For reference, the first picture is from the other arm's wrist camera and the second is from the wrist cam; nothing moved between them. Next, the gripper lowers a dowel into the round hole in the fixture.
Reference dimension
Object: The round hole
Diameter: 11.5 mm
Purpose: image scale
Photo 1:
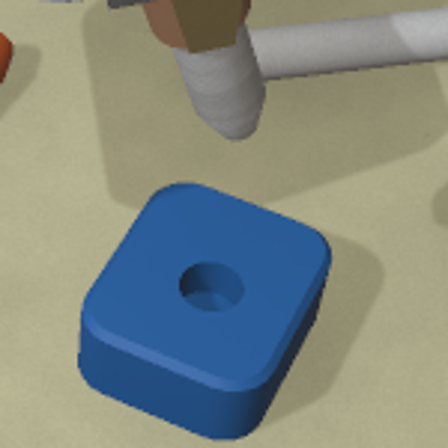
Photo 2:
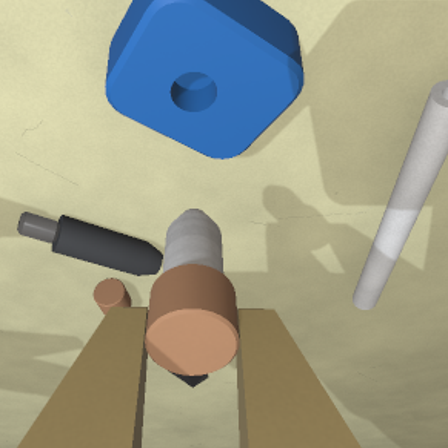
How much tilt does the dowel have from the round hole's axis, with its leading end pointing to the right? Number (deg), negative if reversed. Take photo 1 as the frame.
19
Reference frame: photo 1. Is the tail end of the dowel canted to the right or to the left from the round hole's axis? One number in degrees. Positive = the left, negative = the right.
19
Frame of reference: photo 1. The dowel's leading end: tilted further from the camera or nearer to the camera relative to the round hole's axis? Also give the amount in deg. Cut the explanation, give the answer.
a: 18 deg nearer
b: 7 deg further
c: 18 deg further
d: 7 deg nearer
b
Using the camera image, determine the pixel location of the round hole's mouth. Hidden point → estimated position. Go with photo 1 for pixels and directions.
[211, 286]
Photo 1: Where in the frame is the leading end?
[239, 126]
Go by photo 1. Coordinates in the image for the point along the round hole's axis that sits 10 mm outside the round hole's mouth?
[218, 249]
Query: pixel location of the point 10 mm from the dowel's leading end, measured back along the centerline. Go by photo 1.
[224, 83]
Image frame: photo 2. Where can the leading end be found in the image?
[194, 220]
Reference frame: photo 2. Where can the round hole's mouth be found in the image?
[193, 92]
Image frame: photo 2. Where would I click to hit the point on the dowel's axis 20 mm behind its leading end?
[193, 278]
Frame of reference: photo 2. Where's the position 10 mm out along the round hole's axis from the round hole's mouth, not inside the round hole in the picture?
[193, 121]
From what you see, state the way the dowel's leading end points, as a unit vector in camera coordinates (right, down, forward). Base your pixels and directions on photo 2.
[0.02, -0.68, 0.73]
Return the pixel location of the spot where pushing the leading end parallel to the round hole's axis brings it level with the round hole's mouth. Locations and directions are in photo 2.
[194, 92]
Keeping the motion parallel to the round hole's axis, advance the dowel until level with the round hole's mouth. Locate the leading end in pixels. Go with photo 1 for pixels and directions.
[211, 286]
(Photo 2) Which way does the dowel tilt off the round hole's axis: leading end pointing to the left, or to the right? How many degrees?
0 deg
